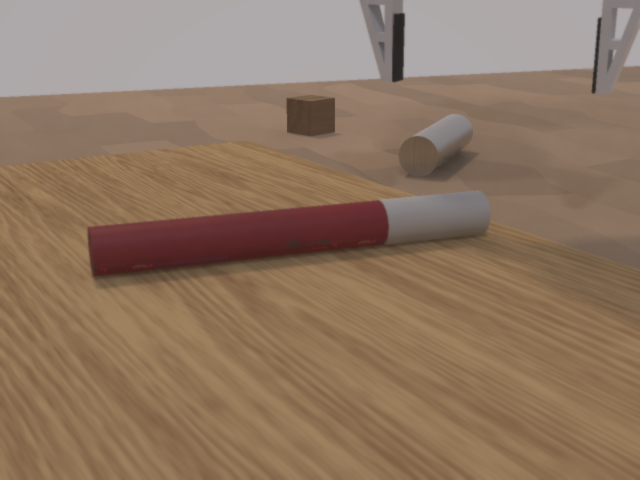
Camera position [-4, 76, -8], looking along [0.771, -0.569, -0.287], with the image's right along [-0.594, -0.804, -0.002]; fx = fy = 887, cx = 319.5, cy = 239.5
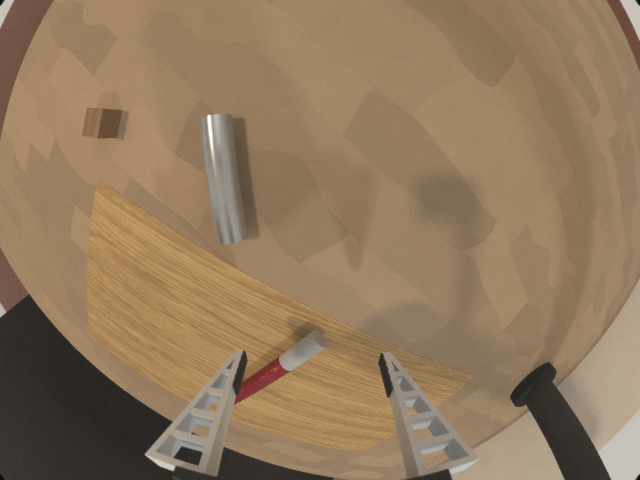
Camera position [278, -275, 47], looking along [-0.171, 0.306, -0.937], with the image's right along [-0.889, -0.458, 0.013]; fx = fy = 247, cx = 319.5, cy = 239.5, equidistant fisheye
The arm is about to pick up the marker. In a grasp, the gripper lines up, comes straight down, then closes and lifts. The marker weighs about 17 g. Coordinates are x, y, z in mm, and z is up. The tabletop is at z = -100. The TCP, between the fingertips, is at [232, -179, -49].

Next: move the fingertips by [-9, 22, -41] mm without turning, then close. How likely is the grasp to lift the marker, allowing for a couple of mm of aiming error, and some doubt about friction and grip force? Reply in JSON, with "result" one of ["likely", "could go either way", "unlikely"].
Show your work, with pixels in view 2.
Open fingertips: [261, 337] and [361, 339]
Their height above the table: 10 mm
Way in: clear.
The fingers overlap it by 6 mm from their tips.
They meet a corner or a slope.
That's too steep for friction to hold.
Answer: {"result": "unlikely"}
